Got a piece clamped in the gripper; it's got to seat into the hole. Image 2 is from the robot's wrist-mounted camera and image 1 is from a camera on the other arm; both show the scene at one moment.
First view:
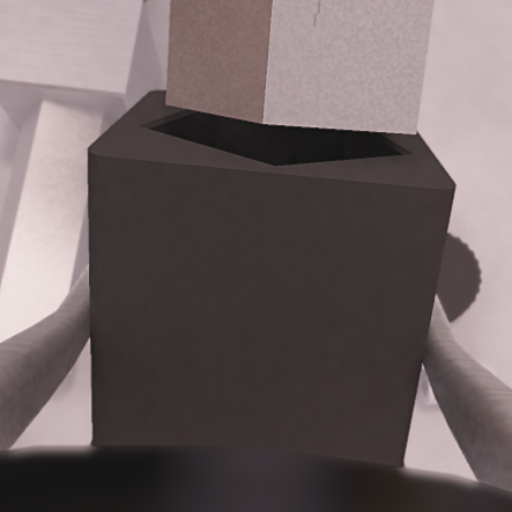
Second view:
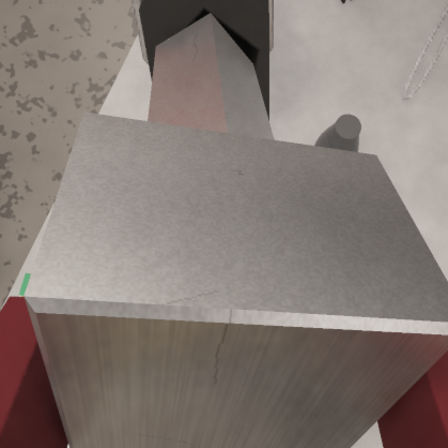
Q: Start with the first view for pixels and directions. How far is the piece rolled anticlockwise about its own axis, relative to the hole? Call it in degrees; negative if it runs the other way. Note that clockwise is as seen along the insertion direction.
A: -14
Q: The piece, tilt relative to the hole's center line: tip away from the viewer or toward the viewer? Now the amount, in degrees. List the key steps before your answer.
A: If it were straight, the piece would be seen about 79° from end-on
It's seen about 86° from end-on
Its rear end leans 86 - 79 = 7° away from the viewer, so its tip points toward the viewer
Answer: Toward, 7 degrees
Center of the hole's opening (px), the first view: x=278, y=130
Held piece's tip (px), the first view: x=296, y=117
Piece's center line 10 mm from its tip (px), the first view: x=304, y=36
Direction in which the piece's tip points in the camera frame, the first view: [-0.10, 0.96, 0.27]
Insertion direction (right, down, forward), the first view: [-0.11, 0.91, 0.39]
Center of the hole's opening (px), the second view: x=210, y=73
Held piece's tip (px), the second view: x=203, y=72
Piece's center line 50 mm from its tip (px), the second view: x=210, y=150
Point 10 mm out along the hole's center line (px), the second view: x=211, y=81
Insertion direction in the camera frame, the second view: [-0.07, -0.69, 0.72]
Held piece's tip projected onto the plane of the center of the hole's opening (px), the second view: x=203, y=71
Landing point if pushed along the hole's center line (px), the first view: x=295, y=133
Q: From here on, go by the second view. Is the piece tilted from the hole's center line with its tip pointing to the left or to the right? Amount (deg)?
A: Left, 1 degree
